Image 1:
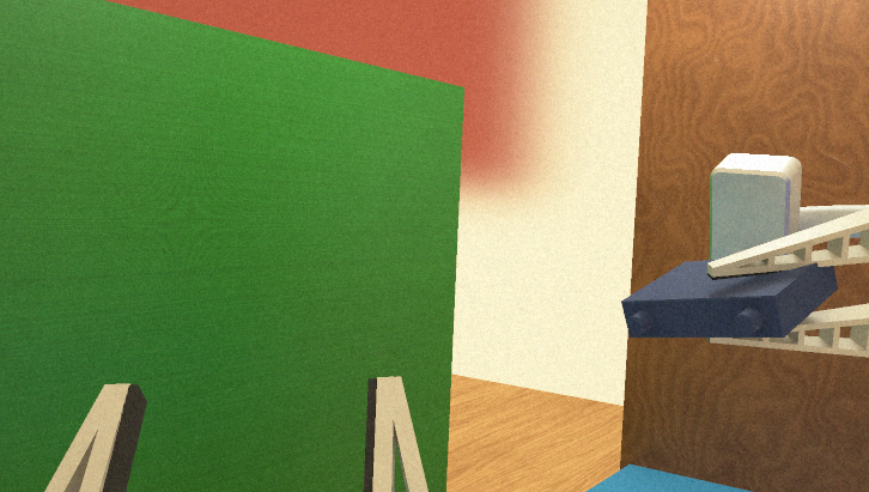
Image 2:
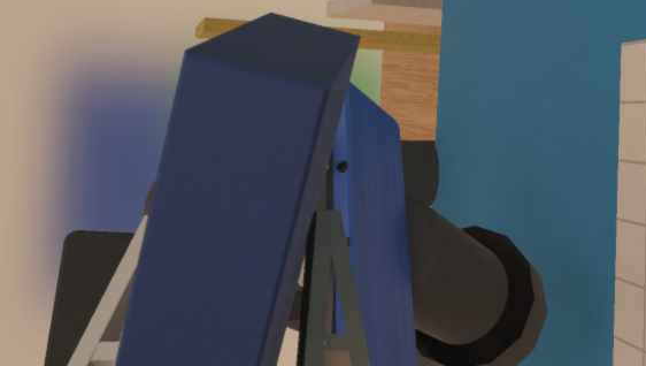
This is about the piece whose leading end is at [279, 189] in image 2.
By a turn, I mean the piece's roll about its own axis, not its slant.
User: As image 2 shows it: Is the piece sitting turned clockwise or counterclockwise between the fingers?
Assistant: Clockwise
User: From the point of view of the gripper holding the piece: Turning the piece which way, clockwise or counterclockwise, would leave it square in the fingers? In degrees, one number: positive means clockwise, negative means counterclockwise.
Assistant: -16
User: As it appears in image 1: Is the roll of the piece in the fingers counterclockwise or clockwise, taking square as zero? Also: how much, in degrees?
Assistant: Counterclockwise, 16°
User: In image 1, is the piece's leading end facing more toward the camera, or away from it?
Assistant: Toward
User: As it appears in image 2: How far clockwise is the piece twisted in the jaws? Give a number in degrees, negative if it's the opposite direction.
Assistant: 16
